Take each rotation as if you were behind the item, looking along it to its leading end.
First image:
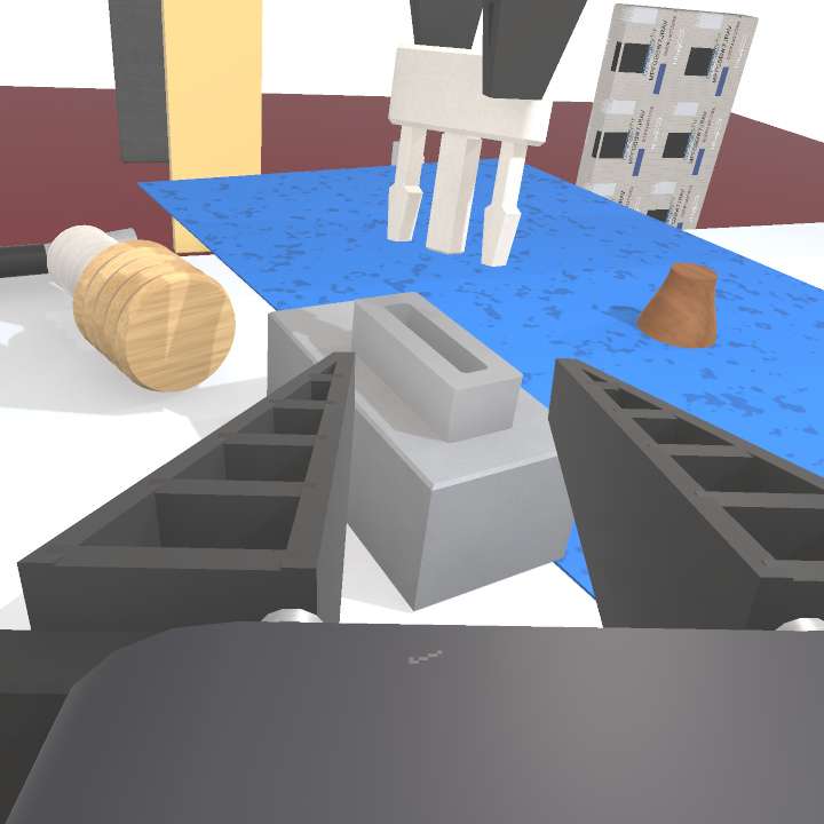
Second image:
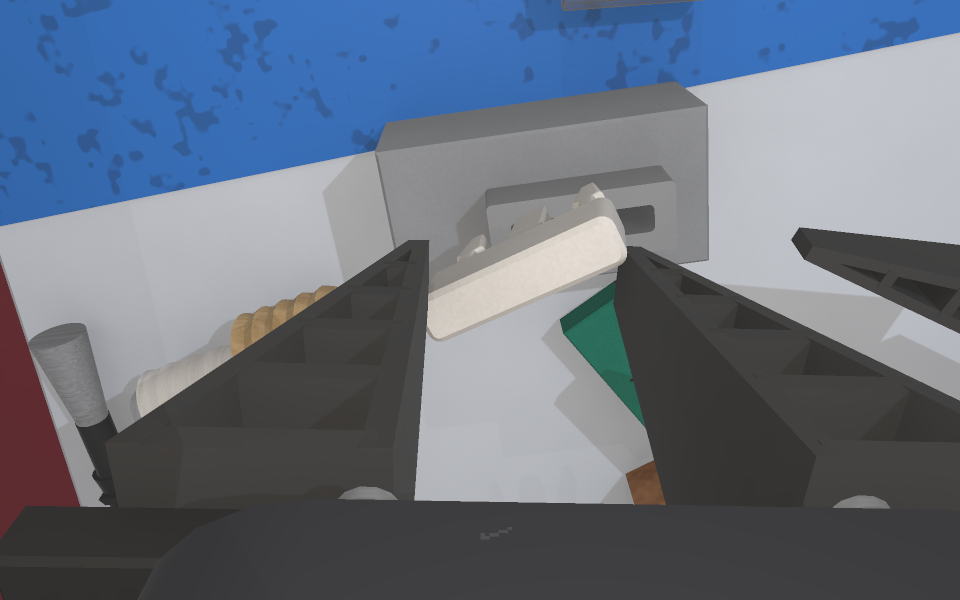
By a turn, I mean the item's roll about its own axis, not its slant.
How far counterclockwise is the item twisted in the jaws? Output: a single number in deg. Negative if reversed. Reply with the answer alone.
29.6

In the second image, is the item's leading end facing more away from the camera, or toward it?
away
